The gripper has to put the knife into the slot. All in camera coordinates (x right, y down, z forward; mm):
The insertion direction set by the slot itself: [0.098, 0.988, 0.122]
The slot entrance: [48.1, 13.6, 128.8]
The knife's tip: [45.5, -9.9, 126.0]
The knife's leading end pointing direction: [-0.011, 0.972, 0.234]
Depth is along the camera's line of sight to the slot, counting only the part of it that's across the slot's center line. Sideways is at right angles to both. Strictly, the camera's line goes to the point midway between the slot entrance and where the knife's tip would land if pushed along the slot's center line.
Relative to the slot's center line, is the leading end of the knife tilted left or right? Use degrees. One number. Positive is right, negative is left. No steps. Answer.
-8
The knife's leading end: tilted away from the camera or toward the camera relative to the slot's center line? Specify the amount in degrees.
away, 4 degrees
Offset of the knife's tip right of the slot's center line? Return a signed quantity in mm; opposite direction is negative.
-0.3
